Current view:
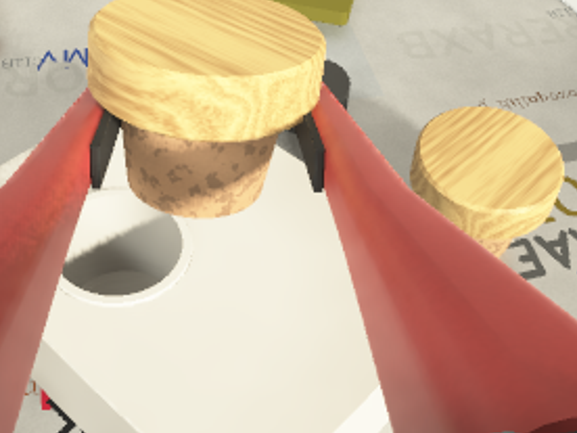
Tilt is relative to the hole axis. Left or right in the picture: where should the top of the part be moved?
Left

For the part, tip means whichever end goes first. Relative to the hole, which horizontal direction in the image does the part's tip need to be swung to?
Right

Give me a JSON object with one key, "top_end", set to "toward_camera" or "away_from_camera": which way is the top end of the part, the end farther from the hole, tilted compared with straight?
{"top_end": "away_from_camera"}

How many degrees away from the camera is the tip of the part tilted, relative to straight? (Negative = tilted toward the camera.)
-13°

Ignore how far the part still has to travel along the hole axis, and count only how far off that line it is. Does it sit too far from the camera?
No.

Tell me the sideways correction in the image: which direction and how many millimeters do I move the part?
Left, 17 mm
